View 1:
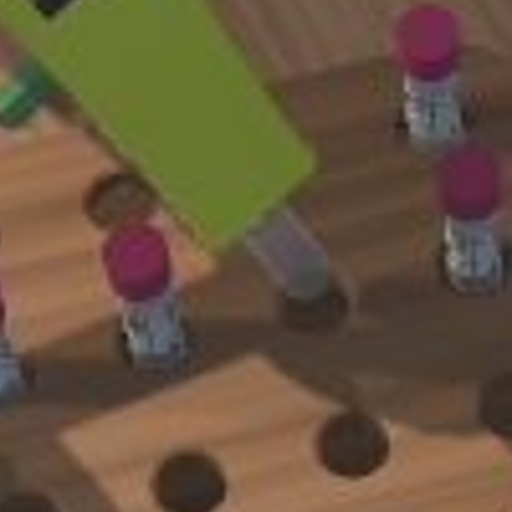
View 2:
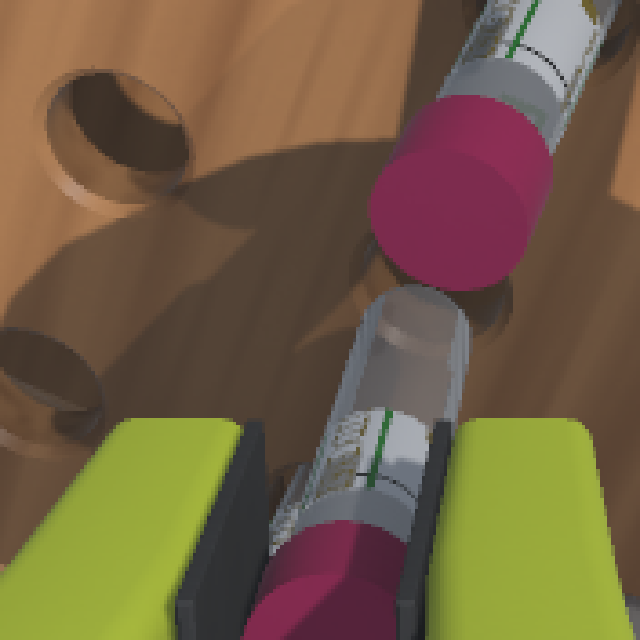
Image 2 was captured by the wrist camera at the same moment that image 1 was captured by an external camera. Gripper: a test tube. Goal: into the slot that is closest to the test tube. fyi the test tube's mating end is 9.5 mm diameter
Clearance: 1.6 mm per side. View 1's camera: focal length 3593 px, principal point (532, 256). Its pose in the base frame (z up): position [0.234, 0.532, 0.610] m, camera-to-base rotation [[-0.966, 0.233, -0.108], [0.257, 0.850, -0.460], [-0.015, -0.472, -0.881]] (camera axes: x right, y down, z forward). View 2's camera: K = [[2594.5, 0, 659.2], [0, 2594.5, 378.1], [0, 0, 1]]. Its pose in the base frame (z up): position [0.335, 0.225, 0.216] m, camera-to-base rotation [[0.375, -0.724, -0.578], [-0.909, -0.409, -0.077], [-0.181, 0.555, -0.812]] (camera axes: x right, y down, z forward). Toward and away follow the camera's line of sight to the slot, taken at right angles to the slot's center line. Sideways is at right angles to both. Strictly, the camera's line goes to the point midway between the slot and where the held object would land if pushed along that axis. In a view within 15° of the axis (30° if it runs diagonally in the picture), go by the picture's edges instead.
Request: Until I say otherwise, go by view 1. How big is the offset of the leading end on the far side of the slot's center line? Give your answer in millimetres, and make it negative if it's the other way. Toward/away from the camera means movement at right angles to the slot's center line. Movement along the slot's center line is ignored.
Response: 0.6
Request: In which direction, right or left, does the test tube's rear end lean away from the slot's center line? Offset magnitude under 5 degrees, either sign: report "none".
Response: Left
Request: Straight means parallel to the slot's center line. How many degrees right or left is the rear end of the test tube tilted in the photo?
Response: 16.9° left.
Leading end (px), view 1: (309, 277)
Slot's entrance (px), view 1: (315, 299)
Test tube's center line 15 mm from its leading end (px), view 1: (278, 239)
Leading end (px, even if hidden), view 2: (416, 335)
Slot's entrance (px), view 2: (430, 287)
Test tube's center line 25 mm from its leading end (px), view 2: (386, 448)
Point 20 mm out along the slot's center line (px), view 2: (367, 419)
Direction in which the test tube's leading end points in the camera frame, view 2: [0.00, -0.35, 0.94]
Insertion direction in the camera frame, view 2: [0.18, -0.55, 0.81]
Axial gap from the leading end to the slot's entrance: 7.8 mm
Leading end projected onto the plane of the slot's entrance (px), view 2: (439, 286)
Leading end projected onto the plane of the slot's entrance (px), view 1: (312, 297)
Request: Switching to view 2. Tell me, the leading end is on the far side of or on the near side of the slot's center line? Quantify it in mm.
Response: Near side, 0.6 mm
